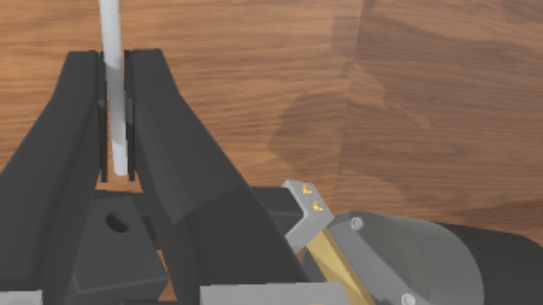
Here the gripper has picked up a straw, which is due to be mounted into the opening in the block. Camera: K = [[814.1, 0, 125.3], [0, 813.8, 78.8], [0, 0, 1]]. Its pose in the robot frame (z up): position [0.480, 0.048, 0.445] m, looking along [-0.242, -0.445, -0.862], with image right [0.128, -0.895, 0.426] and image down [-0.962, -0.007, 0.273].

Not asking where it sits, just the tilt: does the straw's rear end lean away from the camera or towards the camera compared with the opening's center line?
towards
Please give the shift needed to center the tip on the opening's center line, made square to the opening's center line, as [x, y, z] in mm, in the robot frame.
[-4.2, 0.5, 8.1]
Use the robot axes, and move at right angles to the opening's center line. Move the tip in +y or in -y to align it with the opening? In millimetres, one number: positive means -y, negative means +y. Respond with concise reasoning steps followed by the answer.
Move right ≈ 5.3 mm, along [-0.29, -0.78, 0.55]
Move away from the camera ≈ -7.4 mm, along [0.36, -0.62, -0.69]
y: 5.3 × -0.78 + -7.4 × -0.62 = 0.5 mm
=> -0.5
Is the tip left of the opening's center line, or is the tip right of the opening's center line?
left
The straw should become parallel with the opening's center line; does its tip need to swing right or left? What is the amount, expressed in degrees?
17 deg left
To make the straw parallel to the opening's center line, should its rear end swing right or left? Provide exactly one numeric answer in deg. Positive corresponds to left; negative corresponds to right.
-17
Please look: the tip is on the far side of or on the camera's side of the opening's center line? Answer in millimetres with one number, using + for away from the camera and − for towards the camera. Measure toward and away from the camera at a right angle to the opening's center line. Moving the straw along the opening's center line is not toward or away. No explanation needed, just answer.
7.4
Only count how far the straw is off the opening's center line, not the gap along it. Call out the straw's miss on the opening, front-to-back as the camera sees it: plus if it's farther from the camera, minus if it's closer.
+7.4 mm
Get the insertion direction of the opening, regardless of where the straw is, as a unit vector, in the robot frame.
[-0.89, 0.00, -0.46]
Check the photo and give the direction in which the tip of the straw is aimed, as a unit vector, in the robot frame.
[-0.82, -0.37, -0.43]
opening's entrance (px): (118, 221)
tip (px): (121, 169)
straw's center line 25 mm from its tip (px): (117, 110)
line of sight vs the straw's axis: 36 deg
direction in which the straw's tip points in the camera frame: [0.04, 0.68, 0.73]
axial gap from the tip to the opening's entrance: 11.1 mm
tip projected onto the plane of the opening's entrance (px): (109, 195)
